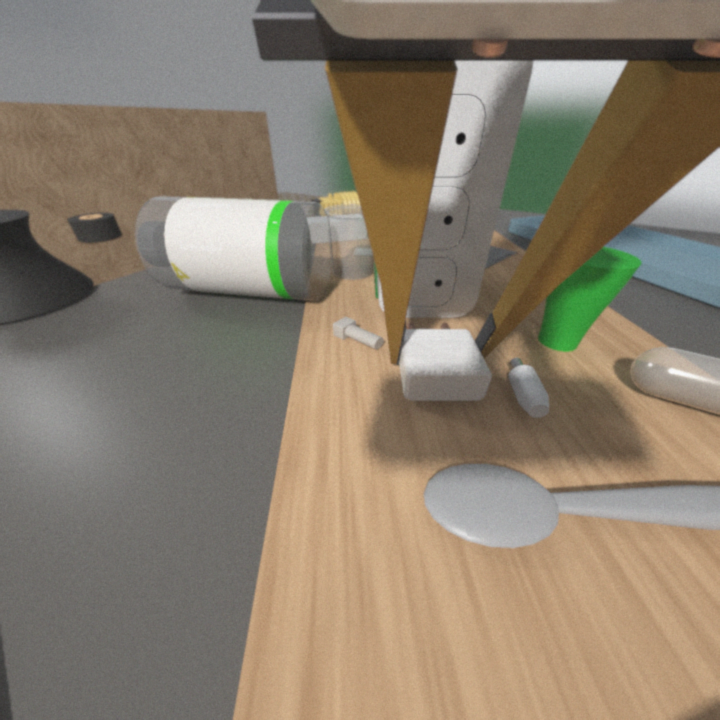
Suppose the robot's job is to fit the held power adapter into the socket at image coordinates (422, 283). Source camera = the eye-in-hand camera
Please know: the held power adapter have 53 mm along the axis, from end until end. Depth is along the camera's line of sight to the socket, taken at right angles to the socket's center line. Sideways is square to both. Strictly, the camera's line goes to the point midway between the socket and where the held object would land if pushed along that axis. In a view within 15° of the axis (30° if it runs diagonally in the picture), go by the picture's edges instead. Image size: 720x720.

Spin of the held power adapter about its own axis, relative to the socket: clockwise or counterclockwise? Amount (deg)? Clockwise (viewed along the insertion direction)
0 degrees

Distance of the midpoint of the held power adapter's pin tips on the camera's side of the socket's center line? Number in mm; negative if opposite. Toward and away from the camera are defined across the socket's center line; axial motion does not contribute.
-13.0

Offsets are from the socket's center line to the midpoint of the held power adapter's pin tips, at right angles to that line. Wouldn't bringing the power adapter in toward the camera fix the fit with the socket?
Yes

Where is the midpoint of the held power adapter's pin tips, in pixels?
(427, 325)

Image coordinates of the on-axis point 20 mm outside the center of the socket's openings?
(428, 297)

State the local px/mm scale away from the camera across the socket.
1.5

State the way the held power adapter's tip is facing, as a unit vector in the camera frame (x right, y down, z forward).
[0.00, -0.61, 0.80]

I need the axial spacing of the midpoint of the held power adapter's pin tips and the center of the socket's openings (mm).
25.7

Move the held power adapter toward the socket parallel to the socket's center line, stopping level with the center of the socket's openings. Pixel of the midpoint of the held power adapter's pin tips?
(420, 304)

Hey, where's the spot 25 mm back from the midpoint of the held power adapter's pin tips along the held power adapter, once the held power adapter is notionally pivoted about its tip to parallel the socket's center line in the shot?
(435, 351)

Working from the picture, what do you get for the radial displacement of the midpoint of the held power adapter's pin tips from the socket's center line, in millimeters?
14.0
